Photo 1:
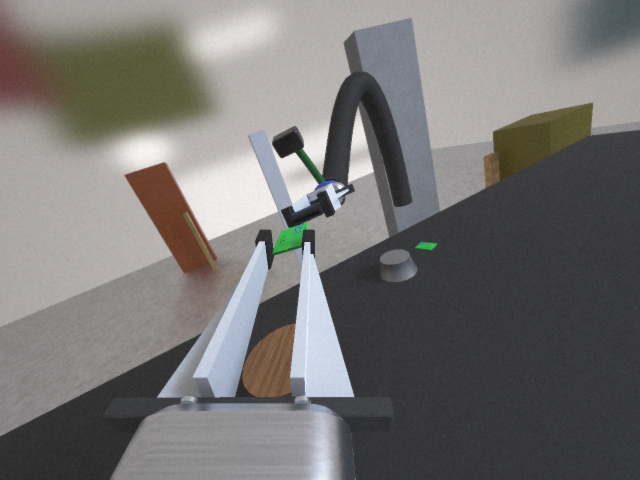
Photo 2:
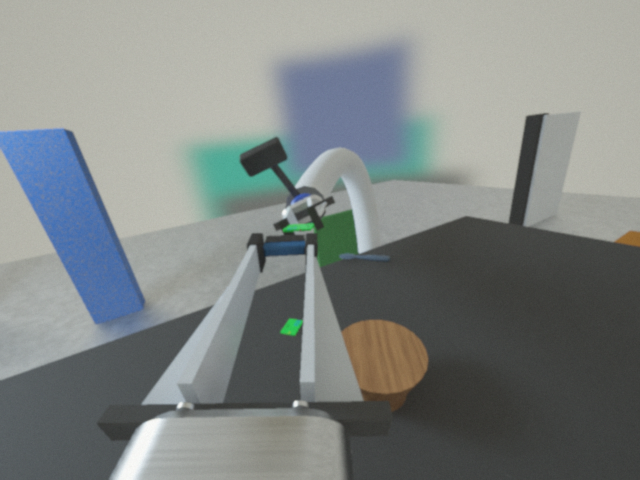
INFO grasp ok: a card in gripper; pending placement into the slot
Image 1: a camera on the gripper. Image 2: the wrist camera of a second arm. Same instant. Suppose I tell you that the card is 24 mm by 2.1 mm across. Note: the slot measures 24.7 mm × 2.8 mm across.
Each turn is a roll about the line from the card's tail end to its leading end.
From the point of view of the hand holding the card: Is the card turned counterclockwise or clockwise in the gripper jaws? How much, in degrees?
Counterclockwise, 23°
